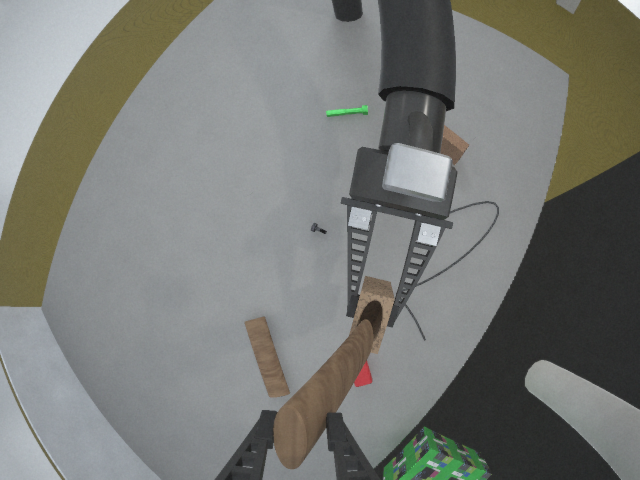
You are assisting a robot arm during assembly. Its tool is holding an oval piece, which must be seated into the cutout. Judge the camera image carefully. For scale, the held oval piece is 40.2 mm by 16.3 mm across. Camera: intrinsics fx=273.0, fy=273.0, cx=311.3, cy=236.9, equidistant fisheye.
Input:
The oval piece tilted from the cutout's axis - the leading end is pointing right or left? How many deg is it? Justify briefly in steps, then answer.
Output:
Leading end at [364, 340]
50 mm back along its center line: [348, 363]
If it were straight, that would be at [360, 367]
The difference has a component of 11.8 px left
At about 1.41 px/mm, that's 11.8 / 1.41 = 8.4 mm
Its back end leans asin(8.4 / 50) = 10° that way, so its leading end points right
So: right, 10 degrees
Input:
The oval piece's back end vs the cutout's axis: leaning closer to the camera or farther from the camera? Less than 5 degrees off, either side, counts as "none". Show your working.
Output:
Leading end at [364, 340]
50 mm back along its center line: [348, 363]
If it were straight, that would be at [360, 367]
The difference has a component of 2.6 px closer to the camera
At about 1.21 px/mm, that's 2.6 / 1.21 = 2.1 mm
Its back end leans asin(2.1 / 50) = 2° that way, so its leading end points farther from the camera
So: none
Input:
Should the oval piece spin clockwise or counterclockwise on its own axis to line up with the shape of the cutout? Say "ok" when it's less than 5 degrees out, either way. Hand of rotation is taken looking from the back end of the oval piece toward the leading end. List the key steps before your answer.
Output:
Across its leading end, its midline runs from [356, 339] to [372, 341]
Matched to the cutout, that would run from [356, 338] to [371, 343]
So it's rolled about 10° counterclockwise
So: clockwise
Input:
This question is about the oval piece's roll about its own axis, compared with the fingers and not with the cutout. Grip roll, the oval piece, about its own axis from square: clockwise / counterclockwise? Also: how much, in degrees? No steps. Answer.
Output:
clockwise, 1 degree
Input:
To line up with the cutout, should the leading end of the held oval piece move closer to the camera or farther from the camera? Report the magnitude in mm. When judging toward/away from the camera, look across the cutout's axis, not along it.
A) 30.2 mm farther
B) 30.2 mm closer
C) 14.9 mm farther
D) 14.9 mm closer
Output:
D
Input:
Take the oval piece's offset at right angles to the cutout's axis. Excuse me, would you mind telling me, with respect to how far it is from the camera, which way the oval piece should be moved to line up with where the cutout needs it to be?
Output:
Nearer the camera
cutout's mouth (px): [369, 323]
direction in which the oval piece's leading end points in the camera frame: [0.39, 0.02, 0.92]
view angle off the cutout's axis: 20 degrees
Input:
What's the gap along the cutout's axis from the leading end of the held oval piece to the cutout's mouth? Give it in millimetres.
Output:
Hard to tell from this far: roughly 0 to 8 mm. A closer look would help.
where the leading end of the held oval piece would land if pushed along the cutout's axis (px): [364, 338]
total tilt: 10 degrees
